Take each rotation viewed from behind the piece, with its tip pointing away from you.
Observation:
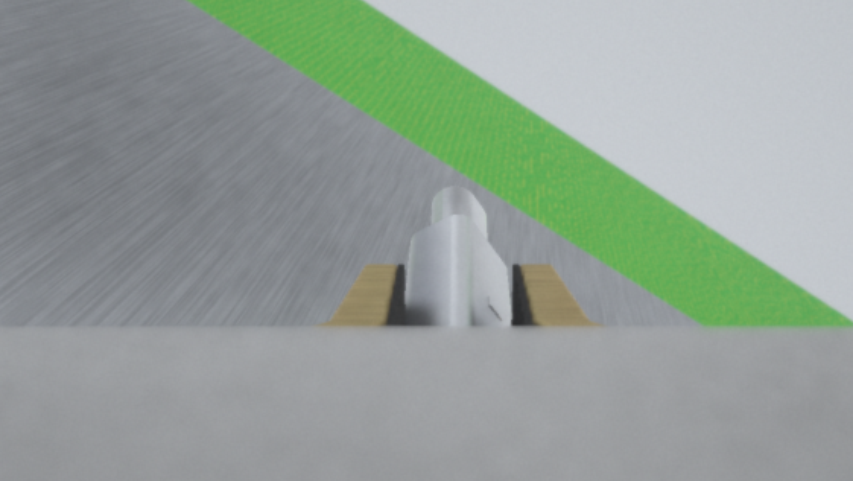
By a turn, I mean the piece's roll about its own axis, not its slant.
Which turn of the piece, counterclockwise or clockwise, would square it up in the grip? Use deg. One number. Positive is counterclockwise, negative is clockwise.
-30.9
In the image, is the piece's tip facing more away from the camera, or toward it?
Away
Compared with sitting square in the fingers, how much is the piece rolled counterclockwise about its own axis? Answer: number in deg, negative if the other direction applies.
+30.9
